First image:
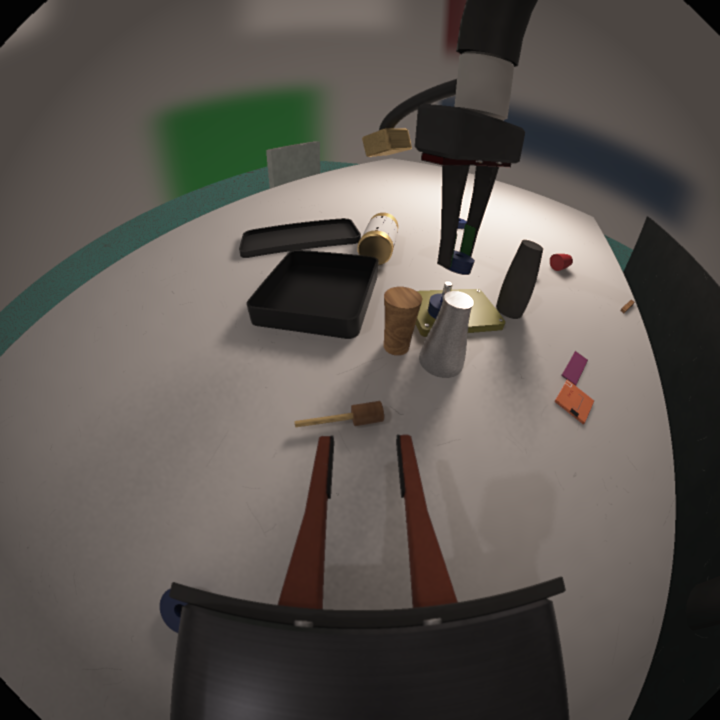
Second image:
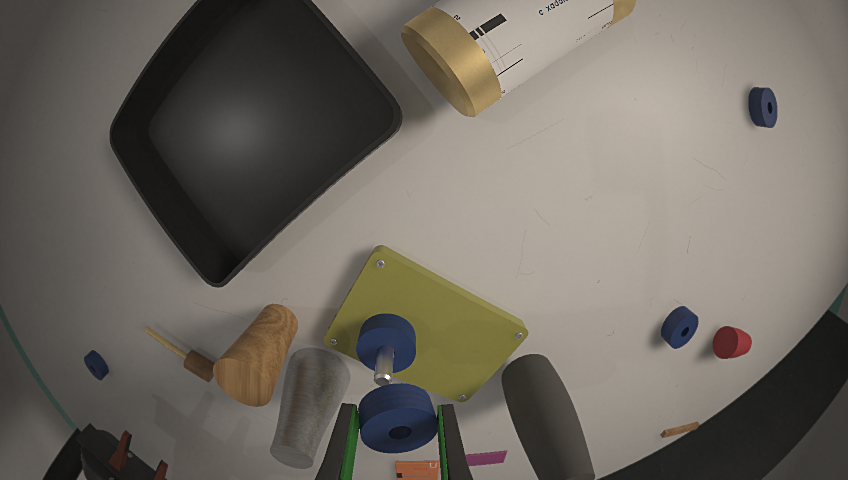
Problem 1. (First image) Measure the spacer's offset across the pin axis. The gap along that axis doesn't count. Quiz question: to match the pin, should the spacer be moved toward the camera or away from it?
Toward it

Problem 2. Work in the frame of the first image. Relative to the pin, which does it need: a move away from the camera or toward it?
toward

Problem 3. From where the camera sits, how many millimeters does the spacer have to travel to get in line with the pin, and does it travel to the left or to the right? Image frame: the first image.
3.2 mm, to the left

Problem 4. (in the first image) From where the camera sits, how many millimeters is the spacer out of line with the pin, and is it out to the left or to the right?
3.2 mm, to the right

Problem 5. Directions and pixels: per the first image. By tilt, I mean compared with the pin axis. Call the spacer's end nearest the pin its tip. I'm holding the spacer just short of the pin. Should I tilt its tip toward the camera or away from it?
Away from the camera.

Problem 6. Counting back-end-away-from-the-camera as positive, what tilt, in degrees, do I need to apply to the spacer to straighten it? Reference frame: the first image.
-9 degrees

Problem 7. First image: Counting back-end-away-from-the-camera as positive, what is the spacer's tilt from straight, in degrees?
9 degrees

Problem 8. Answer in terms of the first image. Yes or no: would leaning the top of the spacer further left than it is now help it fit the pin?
yes

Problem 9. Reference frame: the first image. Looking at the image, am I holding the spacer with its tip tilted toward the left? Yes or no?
Yes
